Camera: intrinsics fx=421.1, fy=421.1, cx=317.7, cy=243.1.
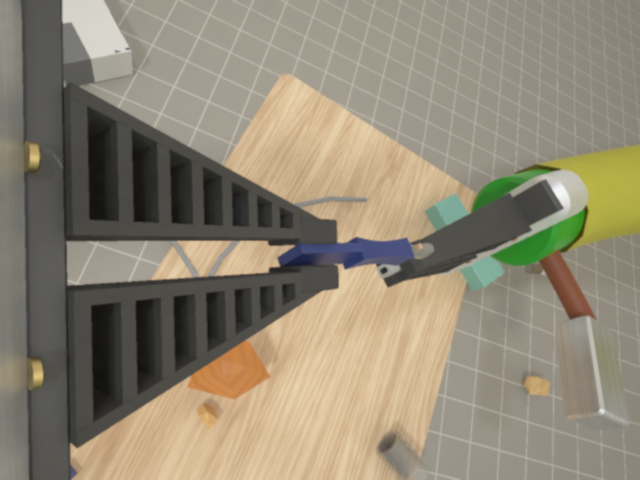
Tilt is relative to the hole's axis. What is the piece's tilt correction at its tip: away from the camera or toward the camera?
The tip needs 12° toward the camera.

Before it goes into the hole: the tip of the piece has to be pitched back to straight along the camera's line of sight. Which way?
Toward the lens
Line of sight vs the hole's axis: 46°

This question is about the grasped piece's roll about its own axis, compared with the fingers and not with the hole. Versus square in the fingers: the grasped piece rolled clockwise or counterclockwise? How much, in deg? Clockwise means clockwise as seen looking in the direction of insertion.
Hard to tell from this view: somewhere between 5° counterclockwise and 39° counterclockwise. A closer look or another angle would help.
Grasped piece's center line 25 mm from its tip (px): [396, 252]
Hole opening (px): [383, 270]
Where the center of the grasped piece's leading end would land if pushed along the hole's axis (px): [430, 250]
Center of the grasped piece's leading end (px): [429, 250]

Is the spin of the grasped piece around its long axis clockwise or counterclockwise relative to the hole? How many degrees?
Unclear from this view: somewhere between 7° clockwise and 27° counterclockwise. A closer look or another angle would help.

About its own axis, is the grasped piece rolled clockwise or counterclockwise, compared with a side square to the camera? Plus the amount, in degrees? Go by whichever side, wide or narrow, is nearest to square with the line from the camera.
Unclear from this view: somewhere between 6° clockwise and 28° counterclockwise. I'd look again from closer, or from another side.
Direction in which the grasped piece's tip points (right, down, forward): [0.68, 0.00, 0.73]

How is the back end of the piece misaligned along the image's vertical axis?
Tilted up

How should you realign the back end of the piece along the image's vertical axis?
Tilt it down

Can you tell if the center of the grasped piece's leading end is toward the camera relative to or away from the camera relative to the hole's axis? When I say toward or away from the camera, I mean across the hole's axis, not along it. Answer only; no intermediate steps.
Toward

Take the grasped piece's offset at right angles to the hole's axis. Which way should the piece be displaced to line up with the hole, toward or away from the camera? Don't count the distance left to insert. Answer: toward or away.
away

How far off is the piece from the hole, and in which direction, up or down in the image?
1.0 mm up

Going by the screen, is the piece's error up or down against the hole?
The error is up on the screen.
